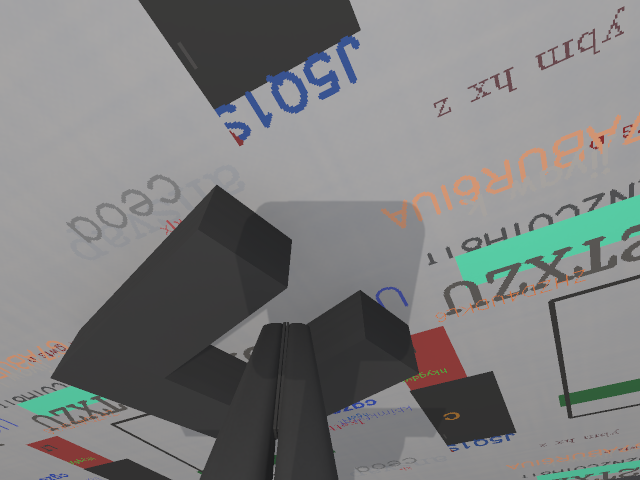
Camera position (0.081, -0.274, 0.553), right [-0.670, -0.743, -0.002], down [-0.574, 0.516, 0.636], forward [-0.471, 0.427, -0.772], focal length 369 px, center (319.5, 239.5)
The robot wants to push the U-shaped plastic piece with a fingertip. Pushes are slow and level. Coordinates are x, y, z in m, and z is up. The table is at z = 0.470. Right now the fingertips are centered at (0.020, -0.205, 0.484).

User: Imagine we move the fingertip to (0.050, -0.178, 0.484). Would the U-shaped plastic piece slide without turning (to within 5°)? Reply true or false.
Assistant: false

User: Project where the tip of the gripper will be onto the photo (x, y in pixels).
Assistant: (149, 318)

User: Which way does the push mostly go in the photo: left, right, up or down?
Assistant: left

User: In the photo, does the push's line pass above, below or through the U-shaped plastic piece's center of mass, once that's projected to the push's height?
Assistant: Above it

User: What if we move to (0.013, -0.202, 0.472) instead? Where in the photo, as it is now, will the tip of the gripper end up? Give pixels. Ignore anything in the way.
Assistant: (296, 312)

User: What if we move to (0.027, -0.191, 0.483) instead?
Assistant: (238, 333)
